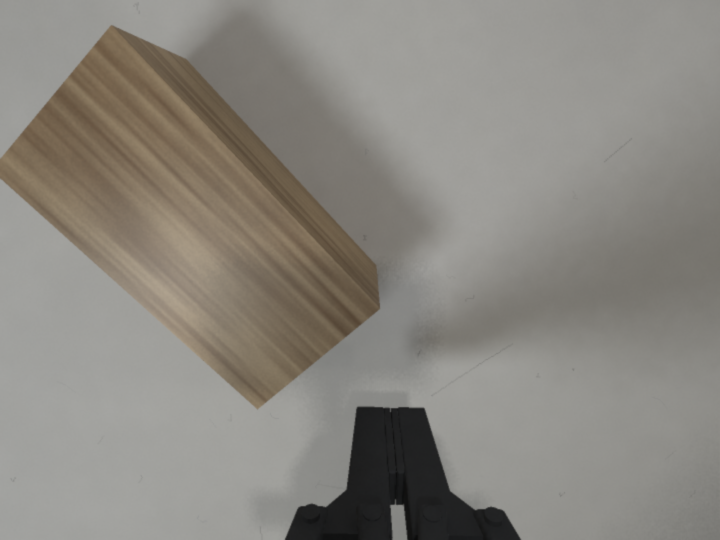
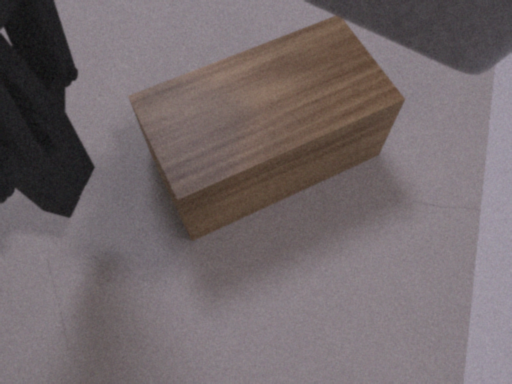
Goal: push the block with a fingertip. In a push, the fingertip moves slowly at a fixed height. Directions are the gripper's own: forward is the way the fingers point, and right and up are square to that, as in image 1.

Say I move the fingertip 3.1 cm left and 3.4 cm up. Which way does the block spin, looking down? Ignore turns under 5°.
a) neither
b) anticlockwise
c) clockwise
a
